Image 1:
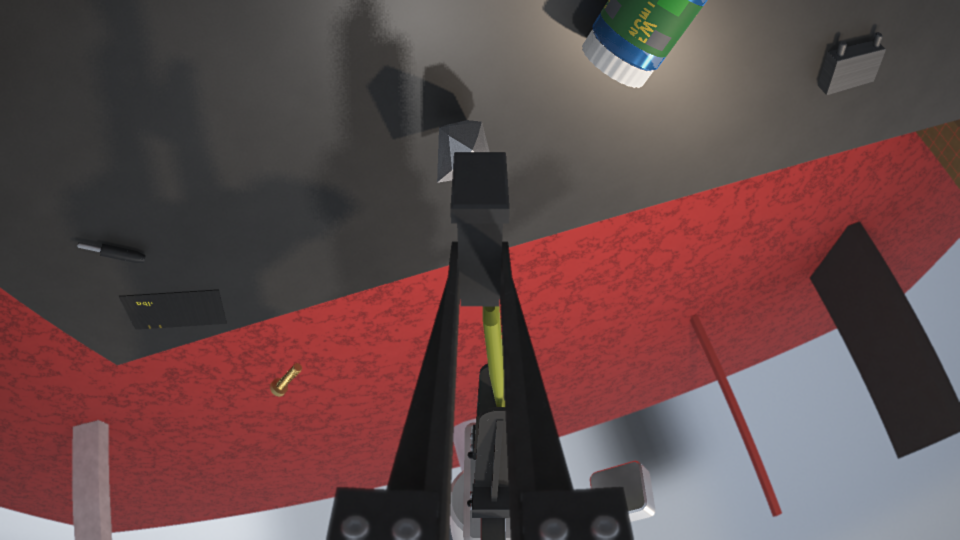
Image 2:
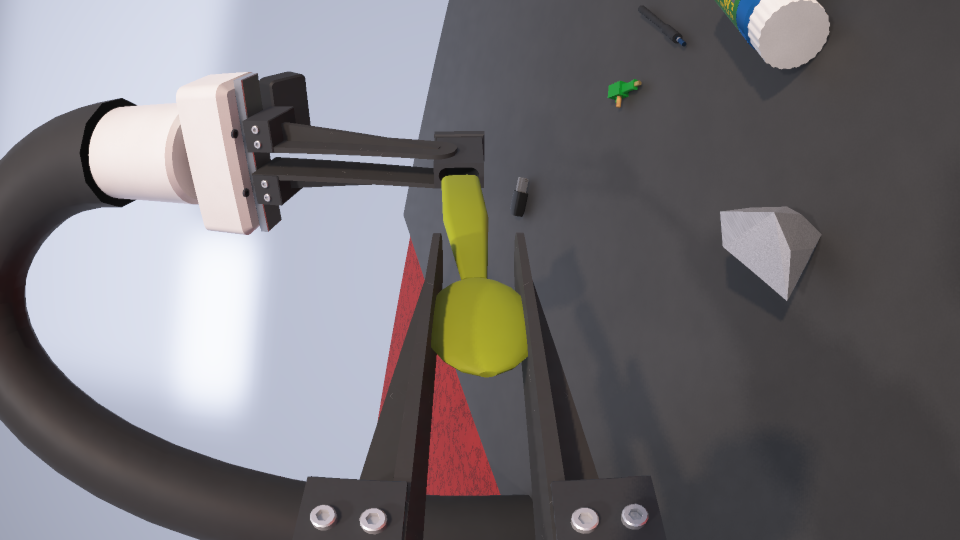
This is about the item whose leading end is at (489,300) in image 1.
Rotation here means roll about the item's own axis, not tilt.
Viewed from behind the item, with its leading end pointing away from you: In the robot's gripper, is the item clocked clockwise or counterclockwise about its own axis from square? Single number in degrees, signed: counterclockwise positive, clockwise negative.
+0.2
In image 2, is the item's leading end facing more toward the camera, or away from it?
away
